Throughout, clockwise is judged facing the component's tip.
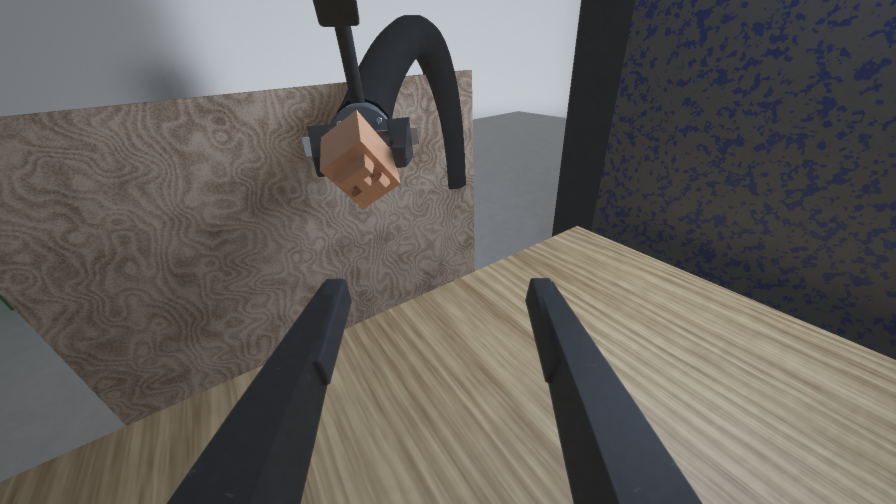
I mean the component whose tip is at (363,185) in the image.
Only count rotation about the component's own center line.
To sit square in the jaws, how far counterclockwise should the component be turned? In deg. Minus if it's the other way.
-31.3
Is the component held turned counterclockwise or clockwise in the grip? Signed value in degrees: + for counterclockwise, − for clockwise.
31.3
